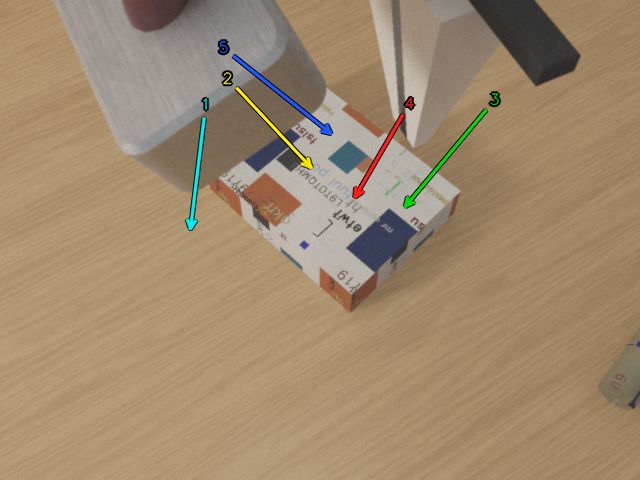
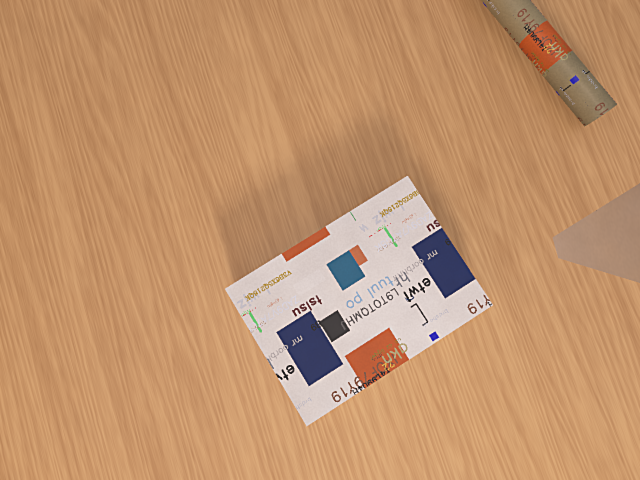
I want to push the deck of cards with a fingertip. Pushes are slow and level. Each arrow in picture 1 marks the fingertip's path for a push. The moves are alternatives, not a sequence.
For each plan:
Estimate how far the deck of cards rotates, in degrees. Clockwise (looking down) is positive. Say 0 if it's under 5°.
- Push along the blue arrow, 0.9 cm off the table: 20
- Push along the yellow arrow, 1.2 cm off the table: 0
